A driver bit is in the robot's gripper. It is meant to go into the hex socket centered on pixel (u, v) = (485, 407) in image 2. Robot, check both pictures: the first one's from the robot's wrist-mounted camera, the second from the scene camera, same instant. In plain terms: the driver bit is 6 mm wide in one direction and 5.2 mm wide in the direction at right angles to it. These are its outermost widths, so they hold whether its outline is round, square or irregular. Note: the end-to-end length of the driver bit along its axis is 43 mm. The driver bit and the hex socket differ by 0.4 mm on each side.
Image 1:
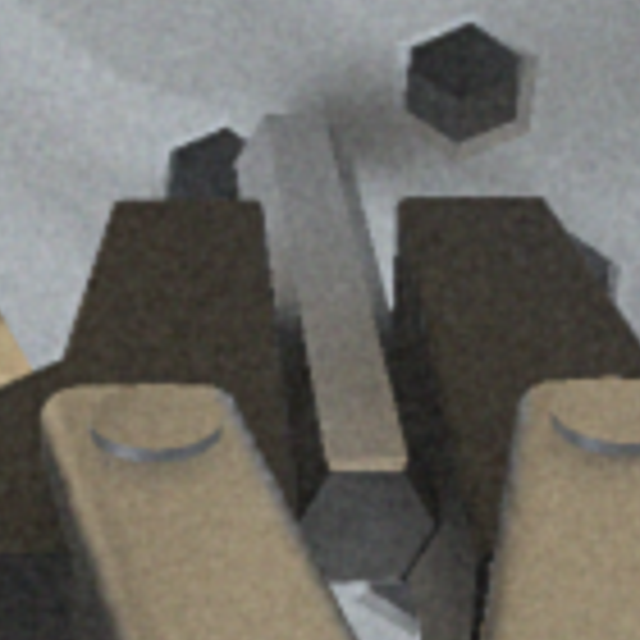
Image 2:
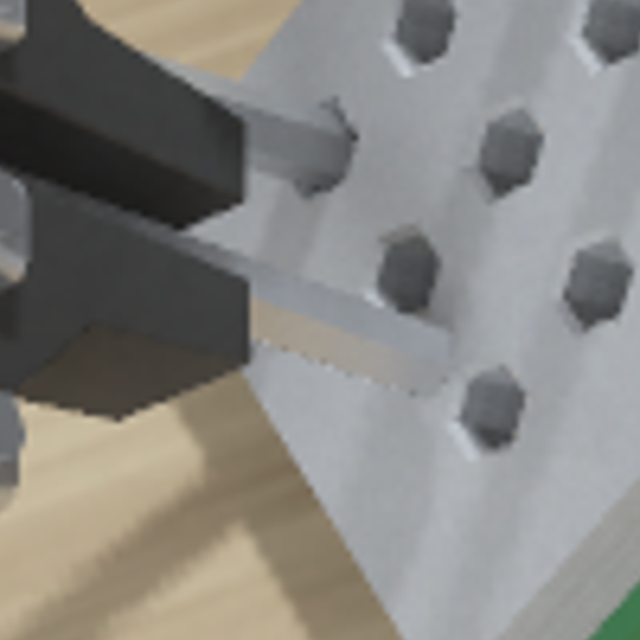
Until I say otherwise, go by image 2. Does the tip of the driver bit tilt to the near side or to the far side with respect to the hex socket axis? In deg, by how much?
near side, 7 degrees

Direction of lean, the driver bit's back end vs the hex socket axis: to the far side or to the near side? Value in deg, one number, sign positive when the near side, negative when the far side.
-7

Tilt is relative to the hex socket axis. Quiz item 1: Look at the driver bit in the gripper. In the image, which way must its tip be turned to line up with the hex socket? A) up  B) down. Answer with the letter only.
A

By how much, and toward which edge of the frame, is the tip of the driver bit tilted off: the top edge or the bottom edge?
5° toward the bottom edge

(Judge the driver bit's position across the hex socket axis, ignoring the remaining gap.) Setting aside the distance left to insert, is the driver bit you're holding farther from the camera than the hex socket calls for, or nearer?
Farther

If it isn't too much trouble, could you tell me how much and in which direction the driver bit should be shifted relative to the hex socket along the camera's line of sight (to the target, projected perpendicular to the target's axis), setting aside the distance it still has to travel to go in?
4.3 mm toward the camera

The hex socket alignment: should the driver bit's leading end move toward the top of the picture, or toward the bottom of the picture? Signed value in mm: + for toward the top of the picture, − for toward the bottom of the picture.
-2.1

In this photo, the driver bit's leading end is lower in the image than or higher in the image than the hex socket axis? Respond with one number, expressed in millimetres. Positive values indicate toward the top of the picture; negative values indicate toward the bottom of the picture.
+2.1
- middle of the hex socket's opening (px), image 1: (220, 190)
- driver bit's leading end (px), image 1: (293, 159)
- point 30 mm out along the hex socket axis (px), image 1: (156, 460)
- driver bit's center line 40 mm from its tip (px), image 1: (359, 494)
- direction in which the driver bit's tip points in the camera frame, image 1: [-0.04, -0.39, 0.92]
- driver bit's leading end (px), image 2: (432, 364)
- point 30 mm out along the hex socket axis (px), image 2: (174, 332)
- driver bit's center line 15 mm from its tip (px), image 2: (270, 305)
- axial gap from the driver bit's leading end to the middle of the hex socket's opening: 2.0 mm
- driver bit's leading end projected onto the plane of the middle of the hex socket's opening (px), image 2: (450, 369)
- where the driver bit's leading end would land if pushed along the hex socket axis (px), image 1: (295, 144)

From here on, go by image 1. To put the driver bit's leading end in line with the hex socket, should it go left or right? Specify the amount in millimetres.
left, 3.4 mm

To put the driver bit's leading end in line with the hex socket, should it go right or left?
left
